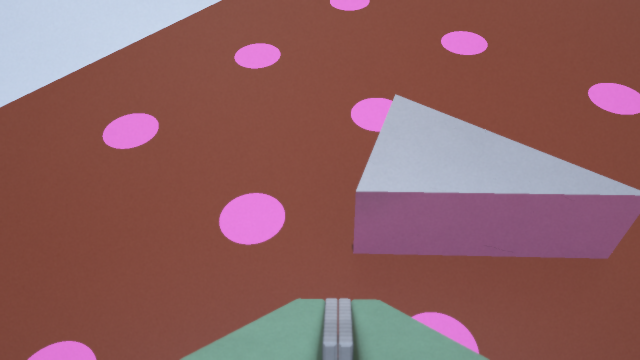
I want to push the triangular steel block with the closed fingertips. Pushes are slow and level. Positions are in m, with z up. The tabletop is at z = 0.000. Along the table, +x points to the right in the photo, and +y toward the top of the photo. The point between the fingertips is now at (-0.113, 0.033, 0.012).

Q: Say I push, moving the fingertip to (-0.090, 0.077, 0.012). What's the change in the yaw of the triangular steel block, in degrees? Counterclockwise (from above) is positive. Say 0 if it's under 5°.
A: -26
